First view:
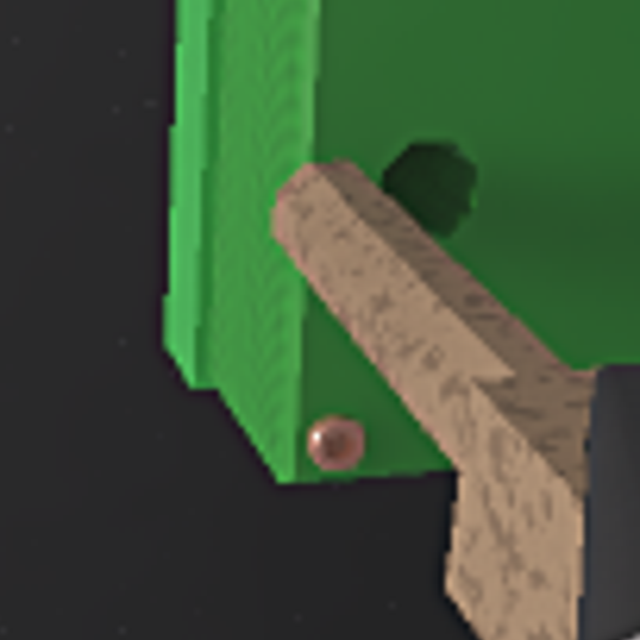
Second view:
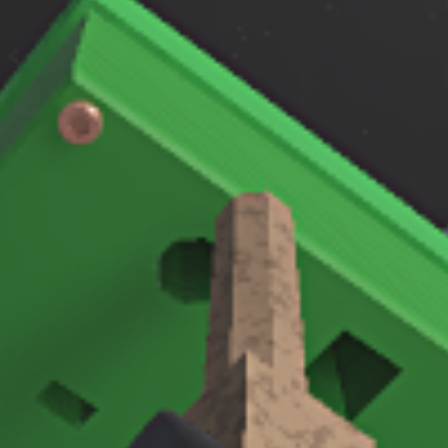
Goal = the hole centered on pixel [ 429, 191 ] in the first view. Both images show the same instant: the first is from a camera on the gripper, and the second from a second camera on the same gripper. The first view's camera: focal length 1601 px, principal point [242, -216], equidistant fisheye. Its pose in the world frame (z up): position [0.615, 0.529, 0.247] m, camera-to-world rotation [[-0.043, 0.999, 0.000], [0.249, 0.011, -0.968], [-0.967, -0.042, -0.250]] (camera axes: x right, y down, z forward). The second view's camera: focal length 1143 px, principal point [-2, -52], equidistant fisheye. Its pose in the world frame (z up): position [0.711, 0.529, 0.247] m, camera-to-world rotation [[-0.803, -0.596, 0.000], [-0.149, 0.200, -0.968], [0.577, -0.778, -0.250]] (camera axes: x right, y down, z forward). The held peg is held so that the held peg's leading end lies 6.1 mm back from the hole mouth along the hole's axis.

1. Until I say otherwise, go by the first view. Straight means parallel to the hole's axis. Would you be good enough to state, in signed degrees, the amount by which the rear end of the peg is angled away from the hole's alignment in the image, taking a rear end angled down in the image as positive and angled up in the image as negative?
+4°
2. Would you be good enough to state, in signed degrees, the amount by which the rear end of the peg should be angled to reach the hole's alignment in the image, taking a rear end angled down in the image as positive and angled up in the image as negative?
-4°
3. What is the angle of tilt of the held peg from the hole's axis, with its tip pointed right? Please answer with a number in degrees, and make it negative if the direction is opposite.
0
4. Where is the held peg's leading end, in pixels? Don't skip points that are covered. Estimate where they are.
[323, 209]
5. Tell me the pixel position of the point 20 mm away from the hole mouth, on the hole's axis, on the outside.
[503, 242]
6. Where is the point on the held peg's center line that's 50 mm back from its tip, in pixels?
[522, 427]
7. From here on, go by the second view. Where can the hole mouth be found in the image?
[192, 271]
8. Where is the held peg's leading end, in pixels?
[254, 225]
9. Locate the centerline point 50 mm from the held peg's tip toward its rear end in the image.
[255, 409]
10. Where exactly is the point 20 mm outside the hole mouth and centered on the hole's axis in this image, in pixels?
[193, 339]
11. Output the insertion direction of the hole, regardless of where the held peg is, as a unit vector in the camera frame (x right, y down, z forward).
[0.15, -0.20, 0.97]
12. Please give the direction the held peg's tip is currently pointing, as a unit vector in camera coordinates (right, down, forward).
[0.20, -0.16, 0.97]
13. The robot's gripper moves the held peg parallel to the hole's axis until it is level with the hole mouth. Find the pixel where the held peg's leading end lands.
[252, 207]
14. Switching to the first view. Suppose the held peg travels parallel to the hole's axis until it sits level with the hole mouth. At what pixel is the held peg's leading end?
[306, 194]
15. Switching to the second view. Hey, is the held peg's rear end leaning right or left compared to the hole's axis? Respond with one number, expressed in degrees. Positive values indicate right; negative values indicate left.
-3
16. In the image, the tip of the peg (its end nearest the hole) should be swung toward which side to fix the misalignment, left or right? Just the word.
left
